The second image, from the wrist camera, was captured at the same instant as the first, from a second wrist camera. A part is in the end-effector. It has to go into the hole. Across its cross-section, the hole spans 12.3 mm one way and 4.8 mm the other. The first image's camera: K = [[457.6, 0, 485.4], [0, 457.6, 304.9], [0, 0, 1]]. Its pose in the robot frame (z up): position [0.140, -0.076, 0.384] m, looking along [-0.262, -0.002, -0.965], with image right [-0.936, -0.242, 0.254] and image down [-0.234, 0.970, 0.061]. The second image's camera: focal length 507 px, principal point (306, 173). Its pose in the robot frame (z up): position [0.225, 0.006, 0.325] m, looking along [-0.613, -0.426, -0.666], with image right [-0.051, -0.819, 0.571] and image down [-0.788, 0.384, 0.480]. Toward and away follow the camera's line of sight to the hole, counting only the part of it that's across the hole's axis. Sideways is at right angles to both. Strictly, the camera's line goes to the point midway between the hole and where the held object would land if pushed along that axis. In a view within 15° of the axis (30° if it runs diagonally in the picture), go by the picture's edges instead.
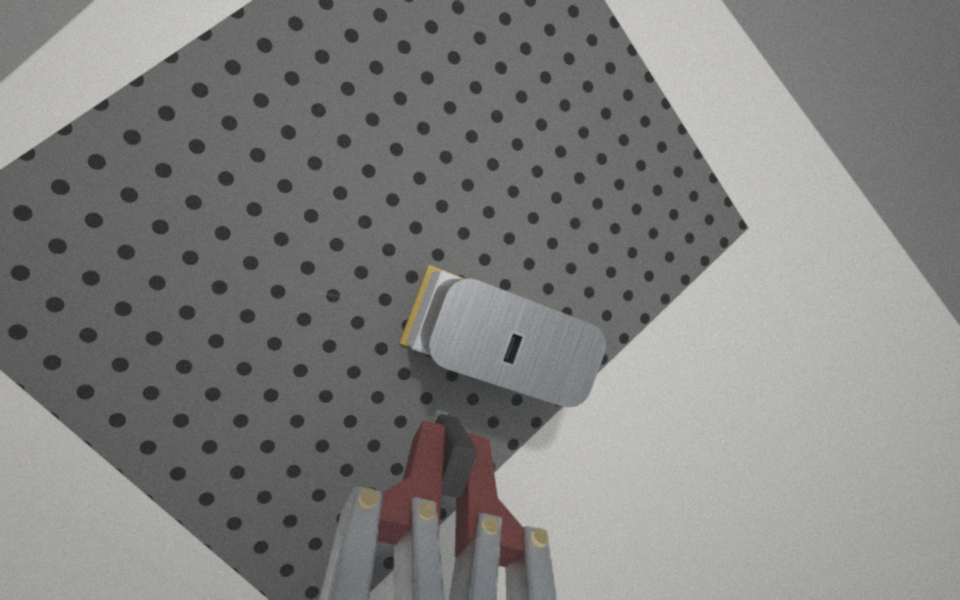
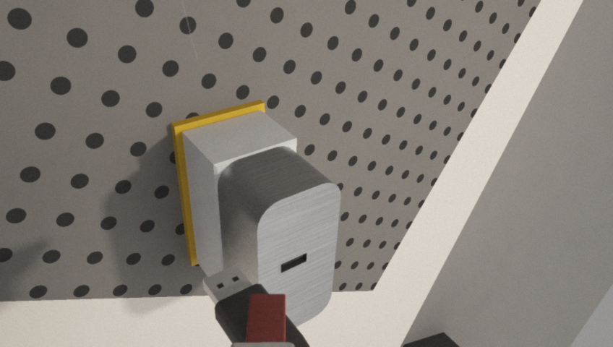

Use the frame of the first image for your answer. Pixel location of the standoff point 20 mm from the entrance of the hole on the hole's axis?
(529, 357)

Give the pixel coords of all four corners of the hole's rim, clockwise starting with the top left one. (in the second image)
(280, 264), (306, 252), (306, 261), (280, 273)

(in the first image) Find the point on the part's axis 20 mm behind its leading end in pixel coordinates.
(445, 445)

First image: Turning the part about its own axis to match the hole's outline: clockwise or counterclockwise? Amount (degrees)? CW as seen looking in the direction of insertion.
0°

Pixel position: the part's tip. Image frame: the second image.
(220, 276)

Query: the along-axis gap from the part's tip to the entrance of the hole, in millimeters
10.7 mm

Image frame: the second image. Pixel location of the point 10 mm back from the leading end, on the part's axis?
(235, 296)

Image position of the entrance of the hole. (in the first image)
(512, 348)

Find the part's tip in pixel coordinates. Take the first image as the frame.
(436, 426)

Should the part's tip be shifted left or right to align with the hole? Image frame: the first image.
right

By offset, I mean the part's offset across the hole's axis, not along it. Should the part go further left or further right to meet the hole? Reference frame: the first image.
right

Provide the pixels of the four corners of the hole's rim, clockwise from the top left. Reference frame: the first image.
(512, 333), (523, 336), (513, 364), (502, 361)

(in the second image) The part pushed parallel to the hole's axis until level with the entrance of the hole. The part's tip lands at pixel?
(205, 256)

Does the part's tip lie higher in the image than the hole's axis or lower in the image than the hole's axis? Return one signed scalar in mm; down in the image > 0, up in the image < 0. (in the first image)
26.1

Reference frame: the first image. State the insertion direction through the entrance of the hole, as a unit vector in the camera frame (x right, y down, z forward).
[-0.25, -0.06, 0.97]

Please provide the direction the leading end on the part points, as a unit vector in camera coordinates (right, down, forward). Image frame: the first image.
[-0.26, -0.06, 0.96]

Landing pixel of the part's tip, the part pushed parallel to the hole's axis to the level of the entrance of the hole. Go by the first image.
(432, 417)

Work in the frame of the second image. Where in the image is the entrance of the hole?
(293, 262)

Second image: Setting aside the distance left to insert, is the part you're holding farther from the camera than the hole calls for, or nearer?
Nearer

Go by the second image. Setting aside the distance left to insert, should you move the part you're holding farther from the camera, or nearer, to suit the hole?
Farther

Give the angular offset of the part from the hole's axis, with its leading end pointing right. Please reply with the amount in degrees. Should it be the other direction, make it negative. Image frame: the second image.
0
